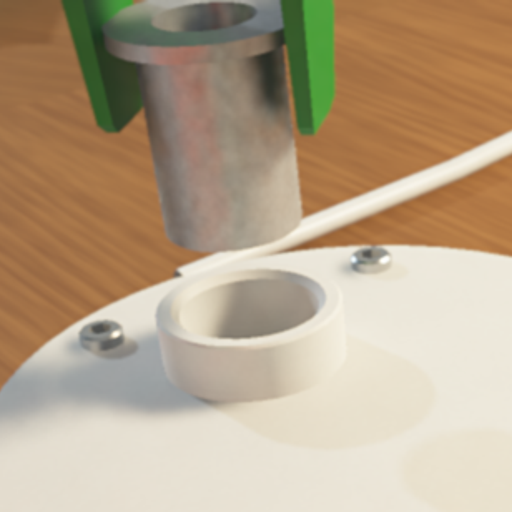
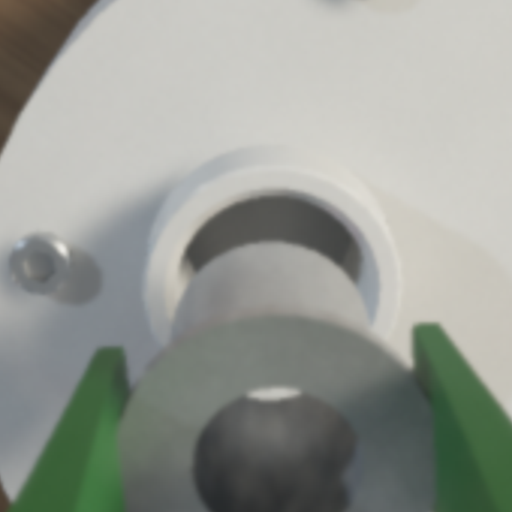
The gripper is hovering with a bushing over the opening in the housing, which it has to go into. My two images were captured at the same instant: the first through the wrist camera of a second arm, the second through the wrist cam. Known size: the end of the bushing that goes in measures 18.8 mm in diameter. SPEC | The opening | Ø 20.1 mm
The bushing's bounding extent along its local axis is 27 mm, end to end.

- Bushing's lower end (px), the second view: [270, 335]
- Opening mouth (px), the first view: [248, 302]
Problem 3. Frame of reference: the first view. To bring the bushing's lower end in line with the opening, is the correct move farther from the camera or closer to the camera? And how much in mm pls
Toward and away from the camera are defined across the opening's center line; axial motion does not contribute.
0.1 mm closer
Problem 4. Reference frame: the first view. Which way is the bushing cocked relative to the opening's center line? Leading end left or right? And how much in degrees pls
1° right
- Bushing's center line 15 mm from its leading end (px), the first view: [218, 113]
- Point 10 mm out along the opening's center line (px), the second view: [276, 327]
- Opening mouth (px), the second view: [272, 291]
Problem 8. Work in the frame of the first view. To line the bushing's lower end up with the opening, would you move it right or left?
Right
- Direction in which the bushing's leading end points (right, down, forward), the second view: [0.00, -0.35, 0.94]
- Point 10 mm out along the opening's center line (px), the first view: [239, 235]
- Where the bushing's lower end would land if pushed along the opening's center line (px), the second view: [266, 292]
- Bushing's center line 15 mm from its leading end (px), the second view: [273, 402]
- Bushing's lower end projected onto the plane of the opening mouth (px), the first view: [244, 302]
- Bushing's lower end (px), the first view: [233, 223]
